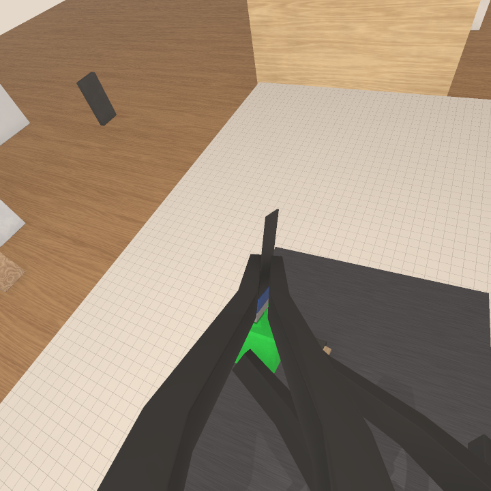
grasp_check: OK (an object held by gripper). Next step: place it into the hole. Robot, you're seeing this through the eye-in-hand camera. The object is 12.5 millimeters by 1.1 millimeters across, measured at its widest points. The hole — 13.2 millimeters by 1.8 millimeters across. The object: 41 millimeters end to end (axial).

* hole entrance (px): (260, 314)
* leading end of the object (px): (261, 313)
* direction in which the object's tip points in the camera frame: [-0.08, 0.93, 0.37]
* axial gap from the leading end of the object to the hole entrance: 1.3 mm
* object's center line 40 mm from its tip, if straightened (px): (271, 216)
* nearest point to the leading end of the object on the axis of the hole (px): (261, 311)
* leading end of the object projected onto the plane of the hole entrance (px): (260, 316)
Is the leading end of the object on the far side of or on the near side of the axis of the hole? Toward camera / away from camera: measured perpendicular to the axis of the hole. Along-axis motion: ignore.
near side
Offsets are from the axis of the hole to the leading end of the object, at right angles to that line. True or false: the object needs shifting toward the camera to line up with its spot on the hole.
False
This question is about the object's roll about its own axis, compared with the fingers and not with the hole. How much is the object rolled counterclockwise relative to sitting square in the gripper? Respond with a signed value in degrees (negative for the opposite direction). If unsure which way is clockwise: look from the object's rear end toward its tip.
-18.7
